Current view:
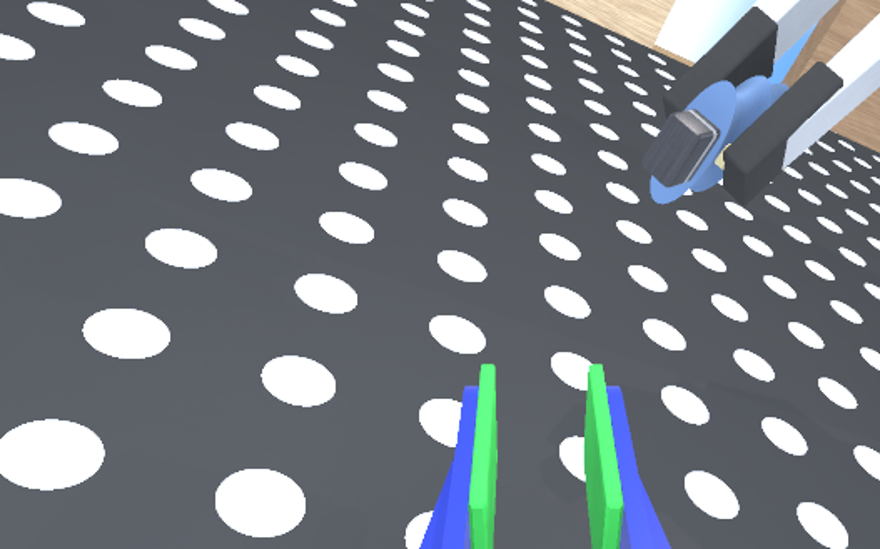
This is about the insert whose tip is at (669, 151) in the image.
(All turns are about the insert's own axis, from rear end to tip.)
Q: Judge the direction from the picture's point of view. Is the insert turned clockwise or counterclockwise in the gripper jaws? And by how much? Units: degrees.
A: Counterclockwise, 2 degrees
